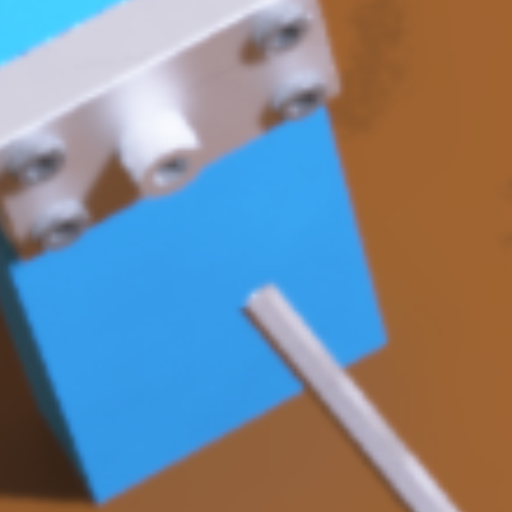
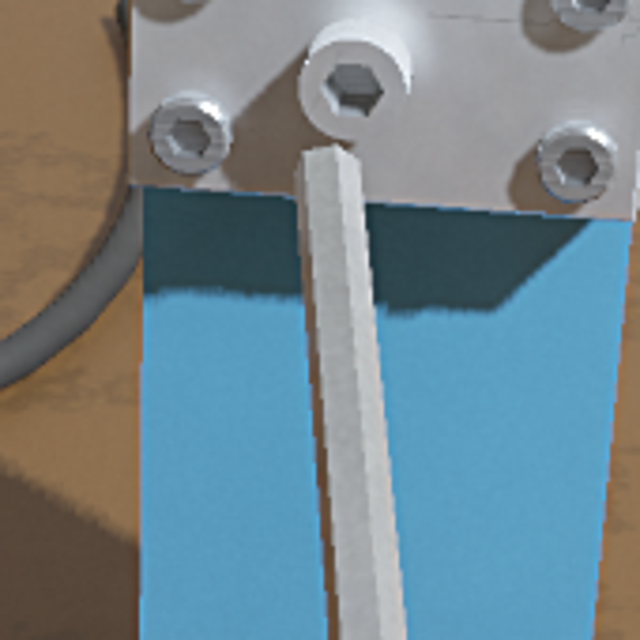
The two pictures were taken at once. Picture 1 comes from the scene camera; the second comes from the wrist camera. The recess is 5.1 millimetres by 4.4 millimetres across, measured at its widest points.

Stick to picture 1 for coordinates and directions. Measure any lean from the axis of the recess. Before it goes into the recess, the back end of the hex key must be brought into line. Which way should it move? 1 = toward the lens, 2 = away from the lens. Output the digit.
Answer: 1
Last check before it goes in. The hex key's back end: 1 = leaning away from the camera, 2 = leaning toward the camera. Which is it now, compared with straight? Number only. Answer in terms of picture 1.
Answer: 1
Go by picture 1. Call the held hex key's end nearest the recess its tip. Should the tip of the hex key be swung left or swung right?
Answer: It should be swung right.
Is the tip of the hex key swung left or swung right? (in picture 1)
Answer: It's swung left.
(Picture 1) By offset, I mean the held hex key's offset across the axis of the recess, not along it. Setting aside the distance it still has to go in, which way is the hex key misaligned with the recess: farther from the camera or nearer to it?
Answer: Nearer
